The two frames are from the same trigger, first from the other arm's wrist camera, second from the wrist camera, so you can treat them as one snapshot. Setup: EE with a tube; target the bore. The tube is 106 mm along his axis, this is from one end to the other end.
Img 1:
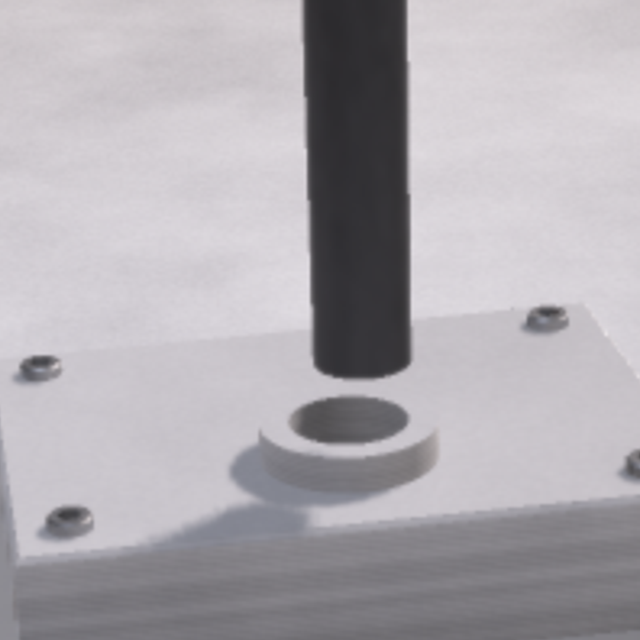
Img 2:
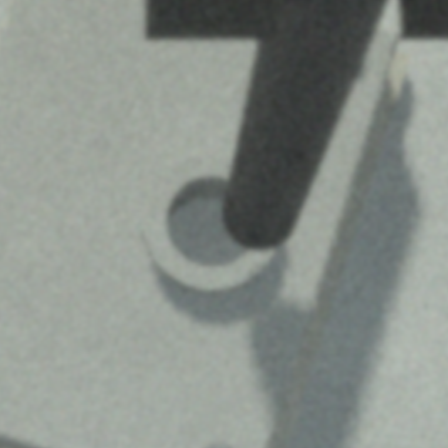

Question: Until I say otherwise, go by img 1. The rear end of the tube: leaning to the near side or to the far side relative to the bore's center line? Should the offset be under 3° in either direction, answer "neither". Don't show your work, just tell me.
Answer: neither

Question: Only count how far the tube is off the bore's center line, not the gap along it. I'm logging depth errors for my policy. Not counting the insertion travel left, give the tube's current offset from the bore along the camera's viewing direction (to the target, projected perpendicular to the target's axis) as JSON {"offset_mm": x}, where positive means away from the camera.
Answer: {"offset_mm": -5.0}

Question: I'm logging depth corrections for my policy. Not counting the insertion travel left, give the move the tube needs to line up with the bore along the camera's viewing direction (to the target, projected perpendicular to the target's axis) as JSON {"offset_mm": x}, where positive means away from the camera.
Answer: {"offset_mm": 5.0}

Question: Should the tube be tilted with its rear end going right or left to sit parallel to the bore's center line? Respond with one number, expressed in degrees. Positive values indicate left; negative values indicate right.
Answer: 0
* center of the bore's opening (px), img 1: (348, 419)
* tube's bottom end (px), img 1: (362, 360)
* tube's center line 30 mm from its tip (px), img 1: (355, 30)
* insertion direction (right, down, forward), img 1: [0.07, 0.89, 0.44]
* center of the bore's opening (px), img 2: (212, 221)
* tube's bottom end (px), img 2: (260, 213)
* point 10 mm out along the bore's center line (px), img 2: (216, 199)
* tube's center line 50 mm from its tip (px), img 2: (307, 59)
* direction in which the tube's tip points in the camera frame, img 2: [0.00, 0.10, 0.99]
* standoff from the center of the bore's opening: 0.79 cm
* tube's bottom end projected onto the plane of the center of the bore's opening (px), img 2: (254, 230)
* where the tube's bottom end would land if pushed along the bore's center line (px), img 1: (363, 442)

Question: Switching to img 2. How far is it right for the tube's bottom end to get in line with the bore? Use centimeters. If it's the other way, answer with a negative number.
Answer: -0.51

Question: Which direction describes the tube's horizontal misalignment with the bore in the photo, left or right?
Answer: Right
